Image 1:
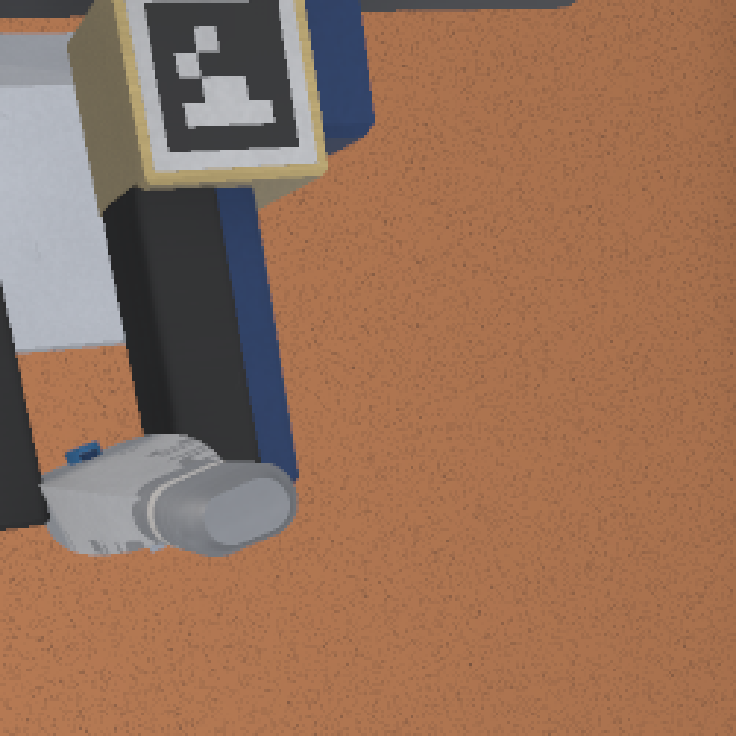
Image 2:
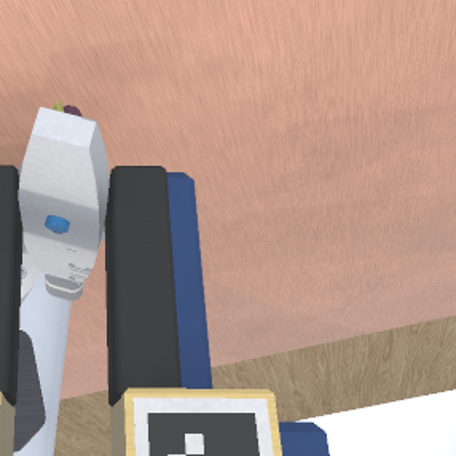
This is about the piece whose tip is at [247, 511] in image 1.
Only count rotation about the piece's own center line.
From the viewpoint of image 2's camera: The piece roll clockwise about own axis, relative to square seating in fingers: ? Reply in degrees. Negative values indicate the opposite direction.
15

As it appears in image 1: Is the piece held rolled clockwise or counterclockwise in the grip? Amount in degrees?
15° counterclockwise

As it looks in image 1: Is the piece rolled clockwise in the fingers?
no

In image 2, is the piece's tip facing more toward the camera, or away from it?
away

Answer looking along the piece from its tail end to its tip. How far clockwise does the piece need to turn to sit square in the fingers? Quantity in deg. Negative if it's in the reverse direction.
-15
